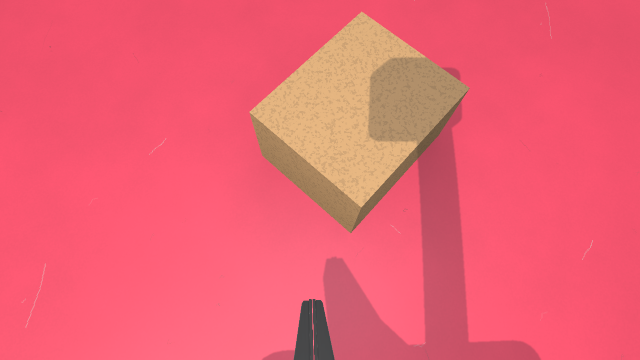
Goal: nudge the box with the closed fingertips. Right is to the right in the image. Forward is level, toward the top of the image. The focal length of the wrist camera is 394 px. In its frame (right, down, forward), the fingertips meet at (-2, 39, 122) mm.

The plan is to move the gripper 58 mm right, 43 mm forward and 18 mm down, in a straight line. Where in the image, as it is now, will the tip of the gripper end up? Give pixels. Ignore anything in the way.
(461, 194)

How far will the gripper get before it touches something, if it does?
All the way

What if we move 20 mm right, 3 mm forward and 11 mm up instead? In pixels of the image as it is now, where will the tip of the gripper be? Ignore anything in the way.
(380, 294)
